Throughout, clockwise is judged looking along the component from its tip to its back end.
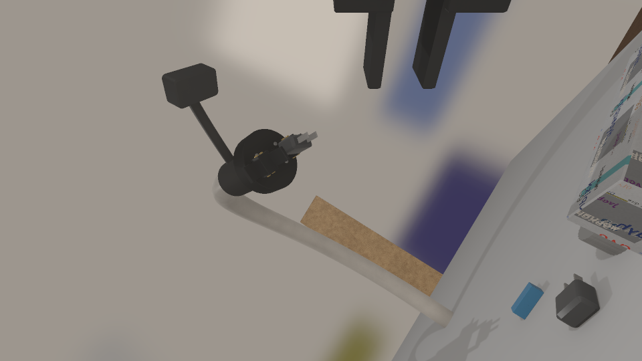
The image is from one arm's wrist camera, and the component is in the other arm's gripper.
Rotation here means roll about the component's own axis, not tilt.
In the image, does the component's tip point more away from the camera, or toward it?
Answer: Toward
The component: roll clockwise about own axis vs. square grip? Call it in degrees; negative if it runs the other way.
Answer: 21
